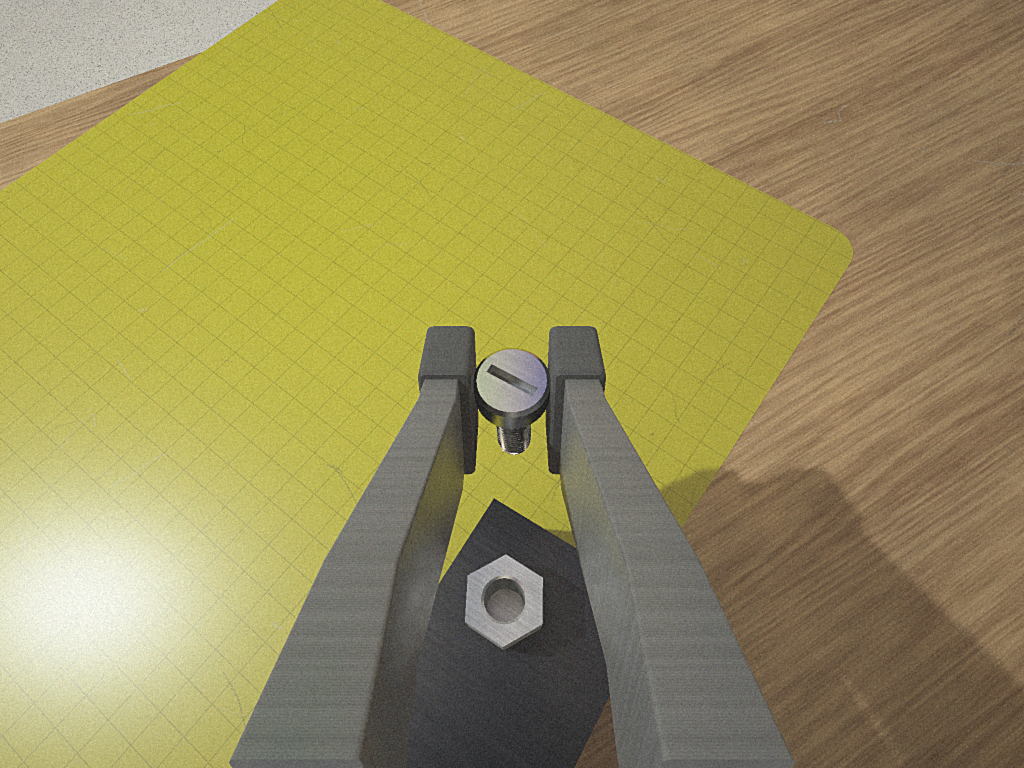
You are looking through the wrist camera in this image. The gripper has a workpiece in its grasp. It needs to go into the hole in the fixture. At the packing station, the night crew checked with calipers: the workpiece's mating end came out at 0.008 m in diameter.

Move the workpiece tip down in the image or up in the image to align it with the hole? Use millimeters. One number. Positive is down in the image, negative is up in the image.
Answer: 36

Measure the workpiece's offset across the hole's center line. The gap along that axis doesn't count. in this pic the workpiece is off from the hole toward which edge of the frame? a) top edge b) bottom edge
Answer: a

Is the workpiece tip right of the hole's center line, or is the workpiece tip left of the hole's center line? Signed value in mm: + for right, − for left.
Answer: 2

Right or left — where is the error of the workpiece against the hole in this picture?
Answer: Right

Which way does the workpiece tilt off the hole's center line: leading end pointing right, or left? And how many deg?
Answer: 1° right

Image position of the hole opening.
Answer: (504, 599)

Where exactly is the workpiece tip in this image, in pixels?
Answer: (514, 439)

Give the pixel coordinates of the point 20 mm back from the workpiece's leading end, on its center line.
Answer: (512, 405)

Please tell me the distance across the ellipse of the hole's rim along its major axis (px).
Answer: 44

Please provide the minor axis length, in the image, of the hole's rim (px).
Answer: 41

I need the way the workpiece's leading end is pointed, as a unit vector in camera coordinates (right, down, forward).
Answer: [0.02, 0.45, 0.90]

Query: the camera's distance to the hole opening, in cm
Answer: 14.6 cm

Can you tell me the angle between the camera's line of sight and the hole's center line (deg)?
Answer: 7

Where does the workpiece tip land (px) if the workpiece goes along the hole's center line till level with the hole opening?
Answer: (514, 448)

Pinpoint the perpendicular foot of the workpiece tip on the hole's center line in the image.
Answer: (503, 595)

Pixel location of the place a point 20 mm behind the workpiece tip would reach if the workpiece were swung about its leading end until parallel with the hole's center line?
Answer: (513, 405)
